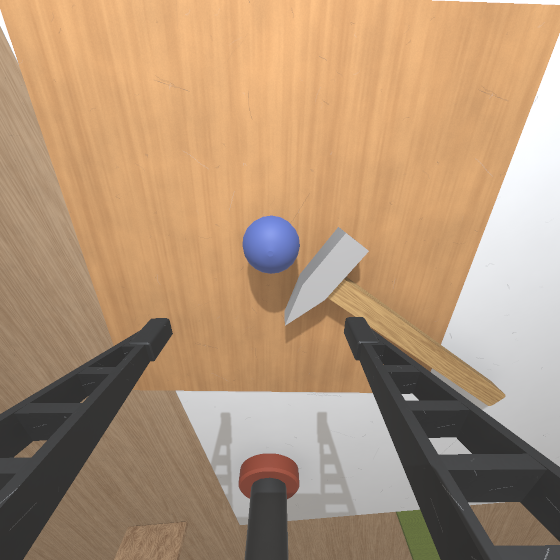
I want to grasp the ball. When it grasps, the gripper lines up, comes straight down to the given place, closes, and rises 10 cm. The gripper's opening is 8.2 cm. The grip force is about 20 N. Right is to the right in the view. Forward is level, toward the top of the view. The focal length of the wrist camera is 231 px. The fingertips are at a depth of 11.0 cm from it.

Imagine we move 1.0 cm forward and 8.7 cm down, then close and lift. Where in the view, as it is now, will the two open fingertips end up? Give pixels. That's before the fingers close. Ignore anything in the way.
(215, 251) and (318, 251)

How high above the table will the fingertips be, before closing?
2.6 cm

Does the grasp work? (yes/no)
yes

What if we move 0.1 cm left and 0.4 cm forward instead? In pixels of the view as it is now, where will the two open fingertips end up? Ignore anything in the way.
(168, 319) and (343, 318)

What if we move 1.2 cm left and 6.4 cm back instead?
(171, 416) and (311, 415)

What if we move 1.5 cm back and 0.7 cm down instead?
(182, 341) and (337, 340)

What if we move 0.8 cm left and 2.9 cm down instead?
(179, 297) and (318, 296)

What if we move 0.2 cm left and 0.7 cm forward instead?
(164, 314) and (341, 313)

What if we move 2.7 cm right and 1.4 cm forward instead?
(225, 299) and (407, 298)

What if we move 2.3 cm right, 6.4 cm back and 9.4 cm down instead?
(250, 324) and (335, 323)

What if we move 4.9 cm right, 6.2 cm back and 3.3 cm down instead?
(276, 371) and (390, 370)
